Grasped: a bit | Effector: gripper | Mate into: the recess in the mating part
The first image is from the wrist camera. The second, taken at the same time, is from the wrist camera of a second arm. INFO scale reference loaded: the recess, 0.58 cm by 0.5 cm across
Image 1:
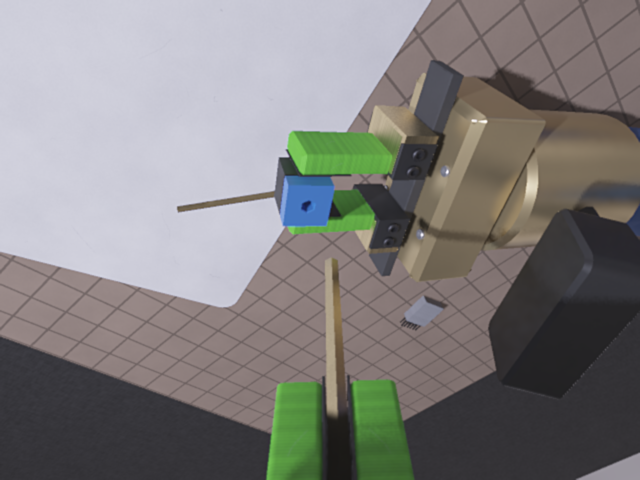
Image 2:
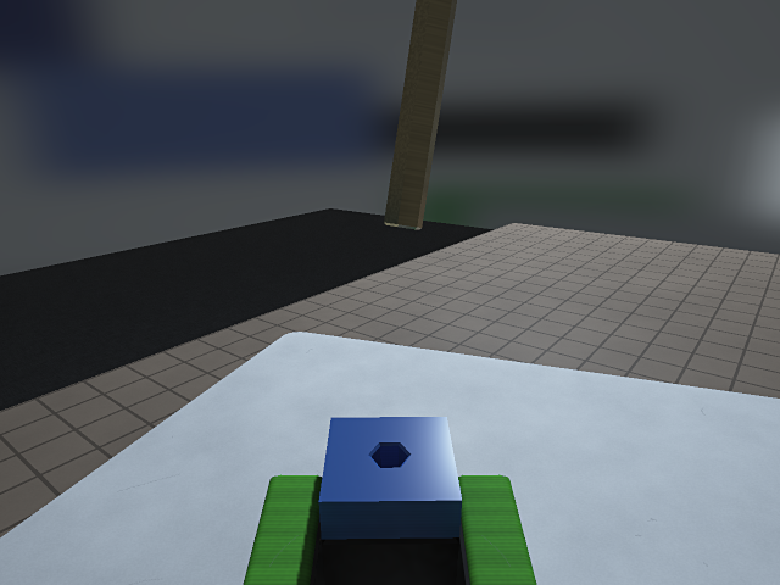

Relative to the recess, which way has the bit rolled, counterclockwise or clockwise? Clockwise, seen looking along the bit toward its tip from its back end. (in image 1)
counterclockwise
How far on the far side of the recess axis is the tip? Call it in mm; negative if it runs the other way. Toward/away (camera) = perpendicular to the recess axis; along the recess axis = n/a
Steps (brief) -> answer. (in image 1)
Image 1: tip at [331, 263], recess at [308, 206]
Image 2: tip at [402, 227], recess at [389, 454]
Let g be the gap along the axis, d the offset away from image 1's camera, and s the offset to the right in image 1
s ≈ 0.6 mm
In image 1 it looks 20.7 mm out along the axis: 0.61 g + 0.8 d = 20.7
In image 2 it looks 27.7 mm out along the axis: 0.76 g - 0.29 d - 0.58 s = 27.7
Solving: g = 36.2 mm, d = -1.8 mm
=> -1.8
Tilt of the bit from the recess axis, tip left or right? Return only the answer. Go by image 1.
right
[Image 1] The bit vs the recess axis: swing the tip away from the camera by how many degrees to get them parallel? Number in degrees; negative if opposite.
-15
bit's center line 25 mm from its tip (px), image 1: [333, 308]
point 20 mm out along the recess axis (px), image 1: [319, 237]
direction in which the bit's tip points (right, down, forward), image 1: [0.00, -0.48, 0.88]
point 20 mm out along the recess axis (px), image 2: [389, 340]
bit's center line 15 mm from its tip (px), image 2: [420, 106]
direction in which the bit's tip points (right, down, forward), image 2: [-0.15, 0.98, 0.14]
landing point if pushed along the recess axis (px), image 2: [400, 453]
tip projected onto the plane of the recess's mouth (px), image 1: [308, 203]
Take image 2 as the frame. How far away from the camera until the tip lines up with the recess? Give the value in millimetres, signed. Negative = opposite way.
-0.2
